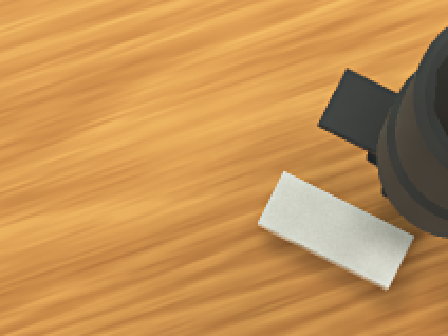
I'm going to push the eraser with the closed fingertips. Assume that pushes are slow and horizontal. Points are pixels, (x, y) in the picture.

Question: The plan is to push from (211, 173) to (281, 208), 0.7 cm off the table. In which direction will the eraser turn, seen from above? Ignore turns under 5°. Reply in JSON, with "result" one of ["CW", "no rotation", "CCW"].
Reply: {"result": "no rotation"}
